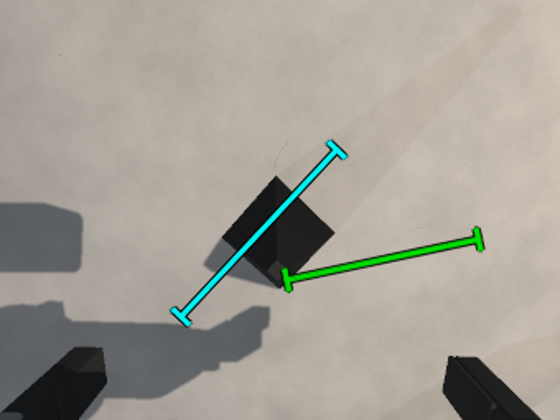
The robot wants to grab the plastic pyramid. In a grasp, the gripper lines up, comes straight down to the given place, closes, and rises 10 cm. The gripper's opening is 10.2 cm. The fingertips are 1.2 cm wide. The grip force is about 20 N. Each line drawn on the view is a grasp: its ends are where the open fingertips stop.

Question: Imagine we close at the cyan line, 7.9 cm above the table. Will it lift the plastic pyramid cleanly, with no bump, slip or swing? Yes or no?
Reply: No
